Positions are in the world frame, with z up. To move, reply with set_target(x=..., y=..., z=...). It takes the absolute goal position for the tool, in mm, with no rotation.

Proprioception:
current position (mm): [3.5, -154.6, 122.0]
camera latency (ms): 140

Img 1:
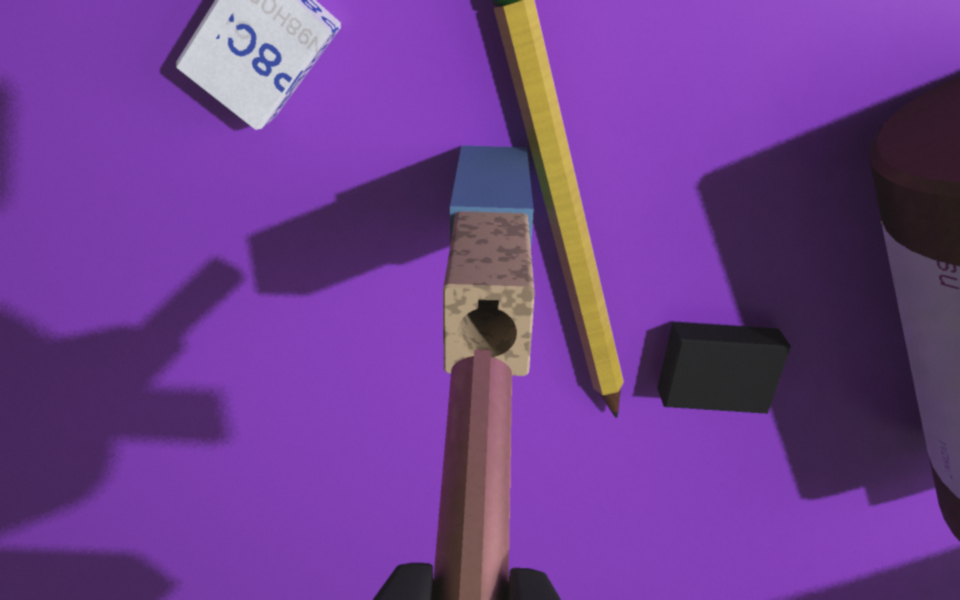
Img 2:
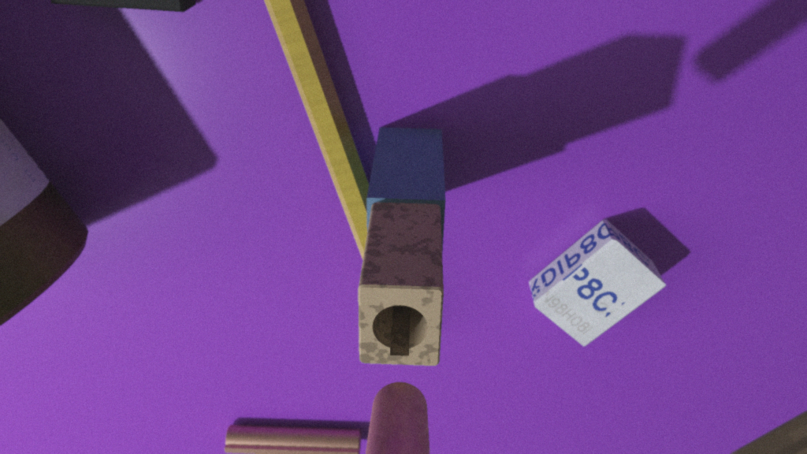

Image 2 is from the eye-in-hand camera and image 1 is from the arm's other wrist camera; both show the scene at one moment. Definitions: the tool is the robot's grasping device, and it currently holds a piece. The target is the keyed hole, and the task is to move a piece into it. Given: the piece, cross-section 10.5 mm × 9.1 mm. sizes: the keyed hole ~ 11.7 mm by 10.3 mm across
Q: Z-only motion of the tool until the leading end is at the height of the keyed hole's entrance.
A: set_target(x=3.5, y=-154.6, z=105.5)
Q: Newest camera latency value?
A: 140 ms
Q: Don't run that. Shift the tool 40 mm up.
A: set_target(x=3.5, y=-154.6, z=162.0)
